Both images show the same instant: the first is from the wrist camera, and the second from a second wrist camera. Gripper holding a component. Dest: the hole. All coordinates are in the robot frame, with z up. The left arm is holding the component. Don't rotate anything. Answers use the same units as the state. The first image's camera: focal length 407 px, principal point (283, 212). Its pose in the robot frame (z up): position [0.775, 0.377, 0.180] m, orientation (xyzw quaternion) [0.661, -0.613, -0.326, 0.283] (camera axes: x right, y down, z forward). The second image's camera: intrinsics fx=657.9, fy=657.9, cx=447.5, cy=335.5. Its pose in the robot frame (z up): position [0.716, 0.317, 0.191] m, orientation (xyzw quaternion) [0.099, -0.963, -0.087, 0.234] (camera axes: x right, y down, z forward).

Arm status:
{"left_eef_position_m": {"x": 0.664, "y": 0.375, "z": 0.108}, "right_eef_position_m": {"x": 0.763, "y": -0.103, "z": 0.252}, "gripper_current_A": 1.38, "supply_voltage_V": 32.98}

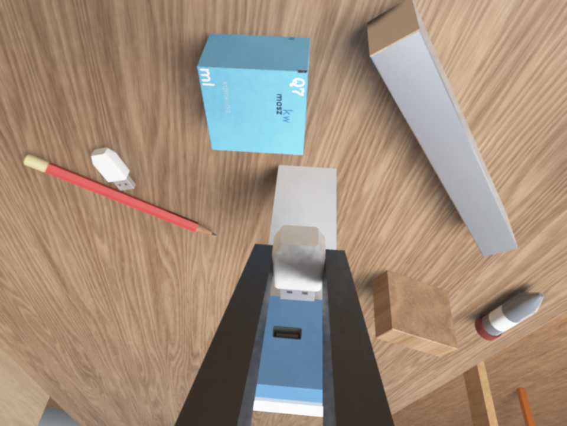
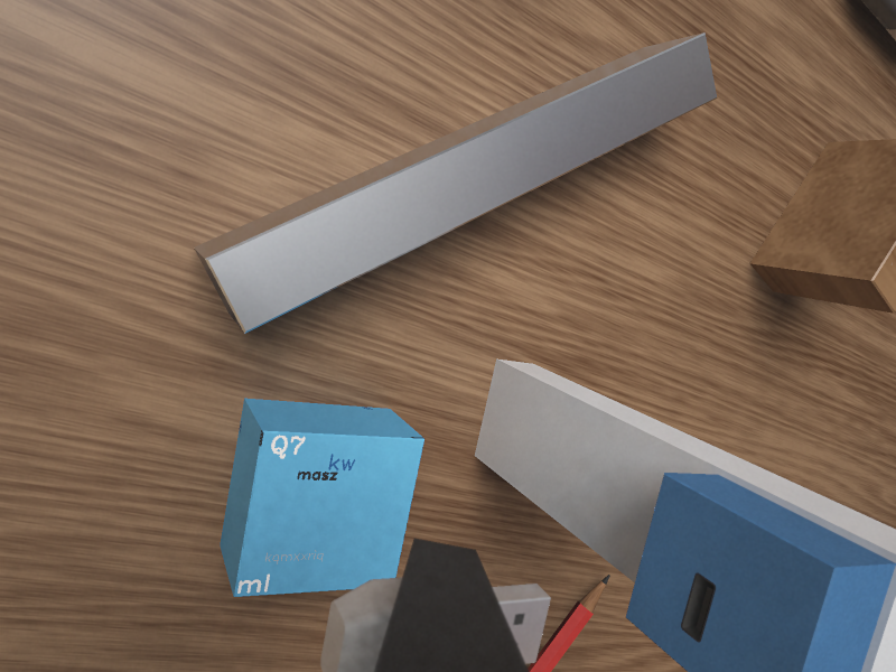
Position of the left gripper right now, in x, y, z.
{"x": 0.664, "y": 0.375, "z": 0.108}

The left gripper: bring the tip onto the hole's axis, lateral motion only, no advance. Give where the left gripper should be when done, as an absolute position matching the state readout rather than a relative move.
{"x": 0.664, "y": 0.378, "z": 0.104}

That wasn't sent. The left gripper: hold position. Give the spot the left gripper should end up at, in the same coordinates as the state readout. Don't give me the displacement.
{"x": 0.664, "y": 0.375, "z": 0.108}

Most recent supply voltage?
32.98 V
